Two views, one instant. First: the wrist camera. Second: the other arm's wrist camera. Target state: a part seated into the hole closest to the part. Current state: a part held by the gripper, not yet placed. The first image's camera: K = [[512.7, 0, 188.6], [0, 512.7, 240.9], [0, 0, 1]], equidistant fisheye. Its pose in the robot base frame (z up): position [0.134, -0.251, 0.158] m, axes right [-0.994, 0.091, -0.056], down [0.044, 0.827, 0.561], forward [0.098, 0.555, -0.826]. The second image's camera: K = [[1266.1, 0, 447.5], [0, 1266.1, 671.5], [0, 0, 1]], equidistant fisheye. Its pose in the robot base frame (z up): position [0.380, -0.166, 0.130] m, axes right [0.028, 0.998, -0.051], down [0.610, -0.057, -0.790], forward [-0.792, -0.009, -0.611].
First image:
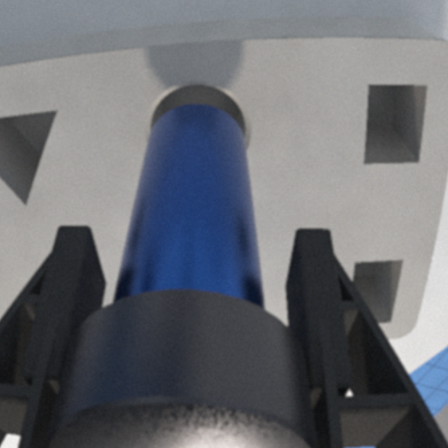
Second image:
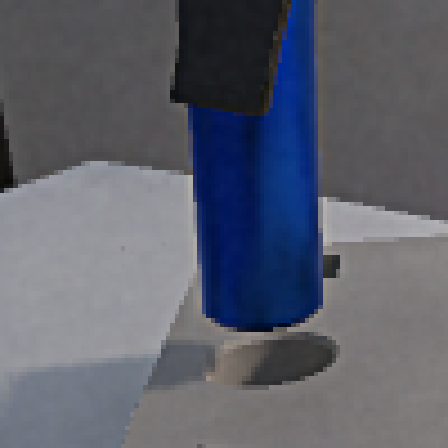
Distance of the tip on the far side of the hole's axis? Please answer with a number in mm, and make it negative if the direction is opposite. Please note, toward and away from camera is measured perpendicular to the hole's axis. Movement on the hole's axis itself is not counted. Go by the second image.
+0.2
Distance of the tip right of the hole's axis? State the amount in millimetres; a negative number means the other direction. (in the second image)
-0.2
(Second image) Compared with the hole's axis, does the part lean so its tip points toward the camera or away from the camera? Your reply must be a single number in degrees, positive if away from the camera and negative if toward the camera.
0
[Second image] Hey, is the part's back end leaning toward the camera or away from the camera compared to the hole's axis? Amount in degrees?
0°
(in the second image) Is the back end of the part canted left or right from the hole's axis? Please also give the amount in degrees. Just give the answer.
4° right
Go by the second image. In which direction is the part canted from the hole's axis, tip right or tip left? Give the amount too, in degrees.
4° left
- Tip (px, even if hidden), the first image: (196, 145)
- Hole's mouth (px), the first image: (197, 131)
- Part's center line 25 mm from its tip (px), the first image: (194, 200)
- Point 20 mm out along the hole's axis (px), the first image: (194, 164)
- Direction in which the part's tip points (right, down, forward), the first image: [0.03, -0.61, 0.79]
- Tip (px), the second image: (263, 313)
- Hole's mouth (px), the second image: (269, 357)
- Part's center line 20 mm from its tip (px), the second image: (258, 217)
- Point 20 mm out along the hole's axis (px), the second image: (258, 265)
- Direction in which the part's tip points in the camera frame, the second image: [-0.01, 0.80, 0.60]
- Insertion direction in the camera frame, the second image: [0.05, 0.79, 0.61]
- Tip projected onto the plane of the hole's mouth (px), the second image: (268, 357)
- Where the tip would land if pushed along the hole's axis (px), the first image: (198, 131)
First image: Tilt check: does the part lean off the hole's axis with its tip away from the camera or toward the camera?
Toward
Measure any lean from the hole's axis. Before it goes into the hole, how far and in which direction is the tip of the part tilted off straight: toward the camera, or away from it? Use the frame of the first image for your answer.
3° toward the camera
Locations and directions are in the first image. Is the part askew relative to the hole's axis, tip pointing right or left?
Left
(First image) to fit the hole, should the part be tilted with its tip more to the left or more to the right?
right
